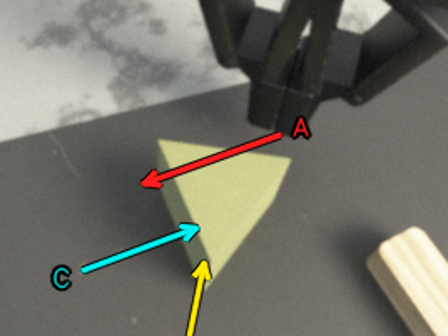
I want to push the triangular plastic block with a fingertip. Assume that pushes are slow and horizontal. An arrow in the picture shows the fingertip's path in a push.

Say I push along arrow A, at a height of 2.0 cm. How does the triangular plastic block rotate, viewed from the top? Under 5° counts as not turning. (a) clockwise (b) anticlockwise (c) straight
b
